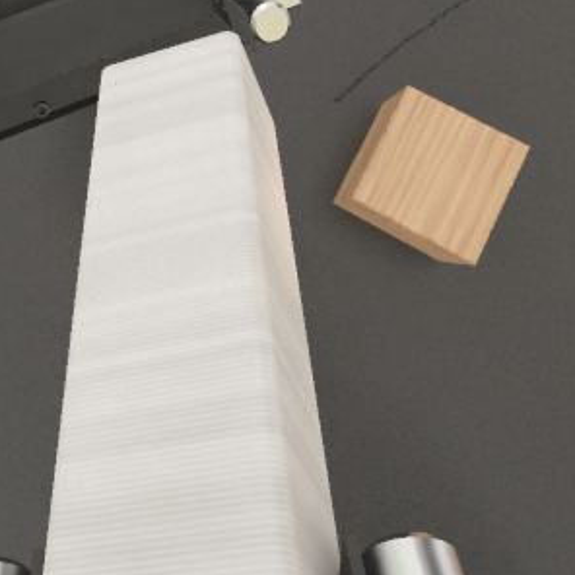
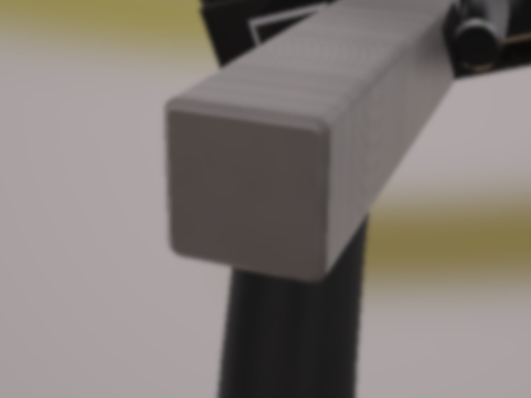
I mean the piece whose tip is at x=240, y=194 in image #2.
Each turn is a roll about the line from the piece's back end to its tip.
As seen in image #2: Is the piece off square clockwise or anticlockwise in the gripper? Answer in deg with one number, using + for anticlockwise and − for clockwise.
-17

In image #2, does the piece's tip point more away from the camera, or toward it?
toward
